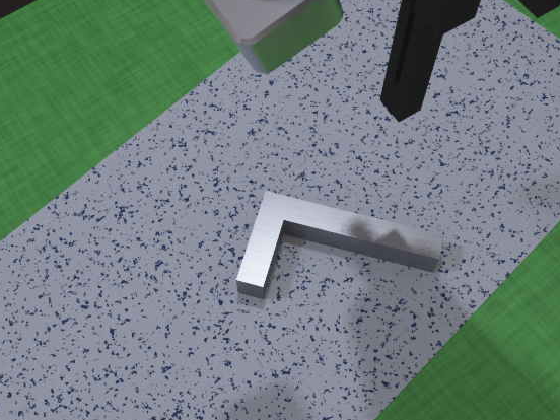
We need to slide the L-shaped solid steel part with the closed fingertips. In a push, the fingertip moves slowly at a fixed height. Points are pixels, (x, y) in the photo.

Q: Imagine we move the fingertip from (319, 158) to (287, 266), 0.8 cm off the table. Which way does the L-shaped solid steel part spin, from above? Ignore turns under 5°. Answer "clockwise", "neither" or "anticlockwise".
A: anticlockwise
